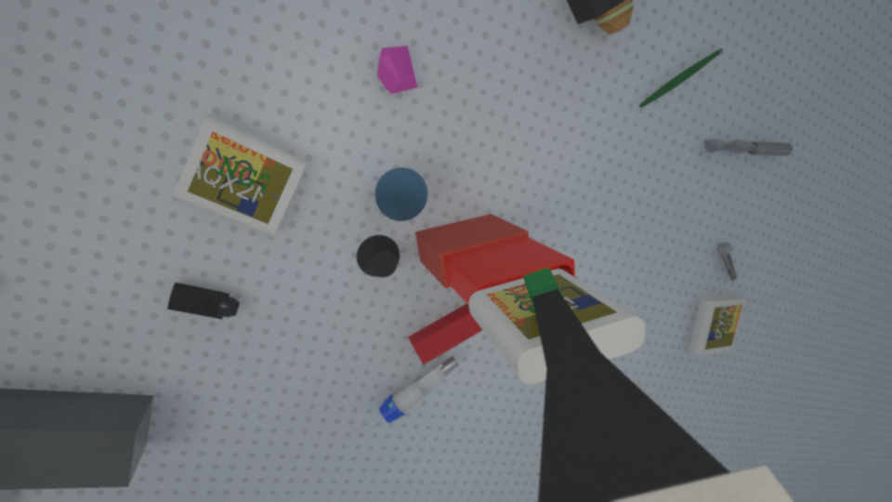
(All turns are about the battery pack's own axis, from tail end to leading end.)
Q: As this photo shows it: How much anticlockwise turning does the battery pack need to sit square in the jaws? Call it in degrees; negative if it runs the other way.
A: 11.8

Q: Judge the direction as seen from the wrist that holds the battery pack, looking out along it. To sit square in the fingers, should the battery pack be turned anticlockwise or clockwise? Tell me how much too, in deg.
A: Anticlockwise, 11.8 degrees
